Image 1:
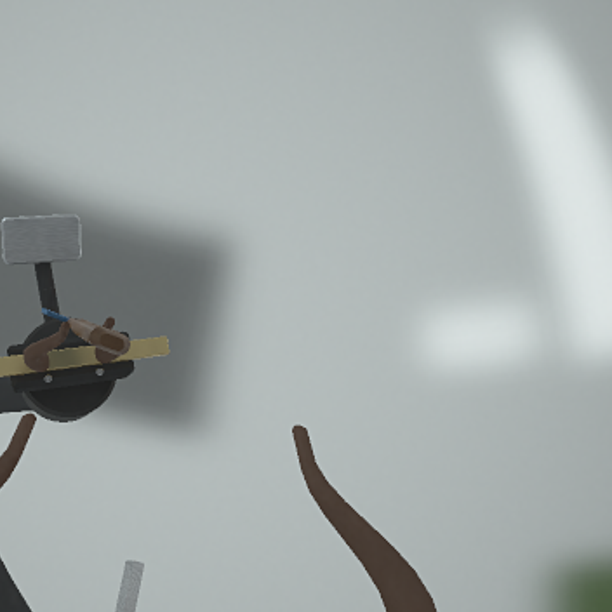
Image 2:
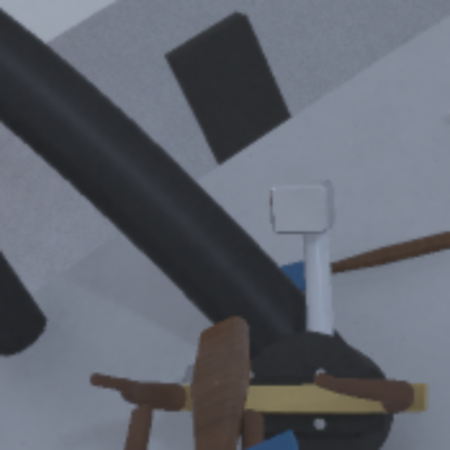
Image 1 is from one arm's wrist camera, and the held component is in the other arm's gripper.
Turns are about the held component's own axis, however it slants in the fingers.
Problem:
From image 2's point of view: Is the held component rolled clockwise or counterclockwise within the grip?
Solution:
counterclockwise
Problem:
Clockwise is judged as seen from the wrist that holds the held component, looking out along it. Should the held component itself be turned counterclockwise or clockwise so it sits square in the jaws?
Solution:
clockwise
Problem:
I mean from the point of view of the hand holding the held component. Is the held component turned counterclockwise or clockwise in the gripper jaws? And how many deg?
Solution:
counterclockwise, 27 degrees
